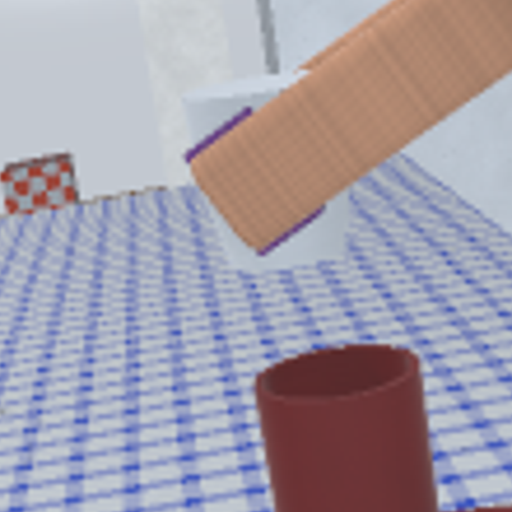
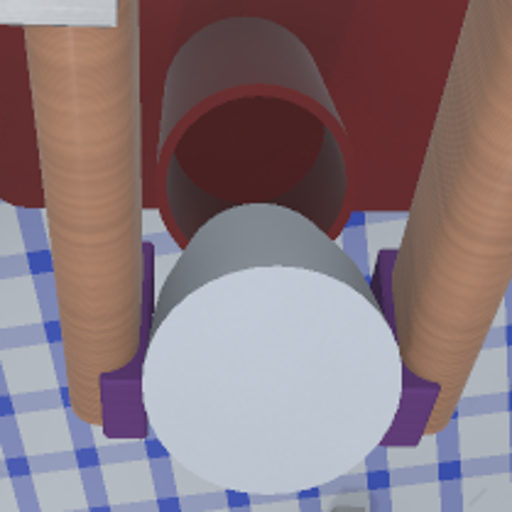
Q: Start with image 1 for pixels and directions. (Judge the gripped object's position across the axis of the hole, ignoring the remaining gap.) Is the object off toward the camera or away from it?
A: away
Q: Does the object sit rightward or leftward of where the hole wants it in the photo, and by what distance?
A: Leftward, 6.5 mm
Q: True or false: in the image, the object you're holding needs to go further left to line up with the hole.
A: False
